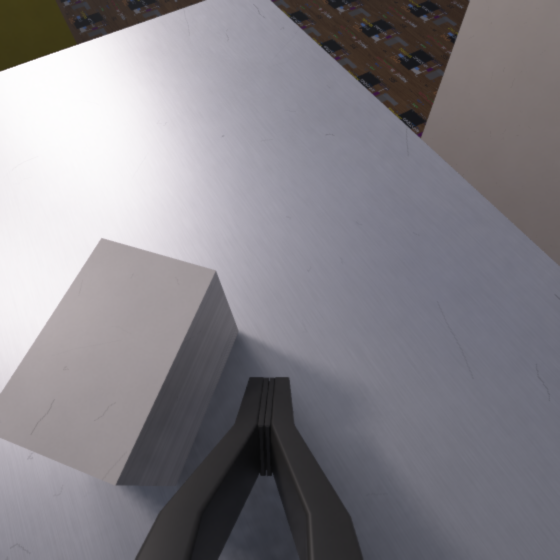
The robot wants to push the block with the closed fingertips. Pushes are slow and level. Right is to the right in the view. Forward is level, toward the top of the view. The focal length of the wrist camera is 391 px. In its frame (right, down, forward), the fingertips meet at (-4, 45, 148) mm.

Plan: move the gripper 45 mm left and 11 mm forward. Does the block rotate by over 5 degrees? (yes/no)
no
